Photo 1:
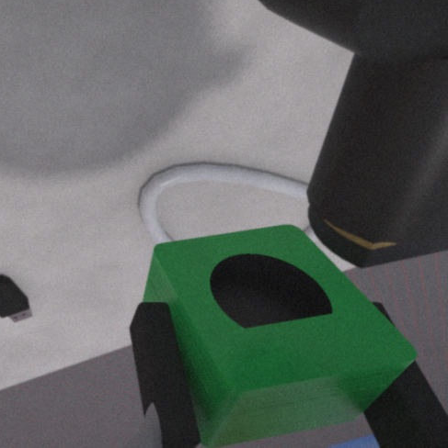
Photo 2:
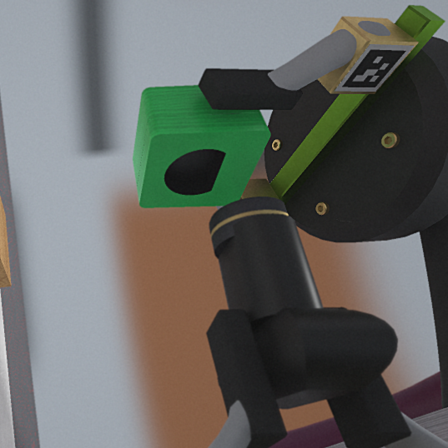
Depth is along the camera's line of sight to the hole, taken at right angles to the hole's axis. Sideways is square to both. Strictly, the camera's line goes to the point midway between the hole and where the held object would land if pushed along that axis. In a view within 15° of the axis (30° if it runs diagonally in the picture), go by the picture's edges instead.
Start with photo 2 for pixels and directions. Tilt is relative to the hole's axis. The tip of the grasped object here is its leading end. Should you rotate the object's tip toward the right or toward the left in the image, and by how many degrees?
Toward the left, 3°
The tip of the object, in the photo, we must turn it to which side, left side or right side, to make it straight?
left
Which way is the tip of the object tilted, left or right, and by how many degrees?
Right, 3 degrees
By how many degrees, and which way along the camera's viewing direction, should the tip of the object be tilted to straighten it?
5° away from the camera
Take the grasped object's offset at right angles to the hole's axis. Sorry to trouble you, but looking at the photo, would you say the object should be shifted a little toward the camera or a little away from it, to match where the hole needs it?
away
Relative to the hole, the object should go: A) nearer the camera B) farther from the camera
B
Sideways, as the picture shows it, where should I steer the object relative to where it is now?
Further left
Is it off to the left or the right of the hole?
right
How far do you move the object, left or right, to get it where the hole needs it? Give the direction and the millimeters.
9.8 mm left
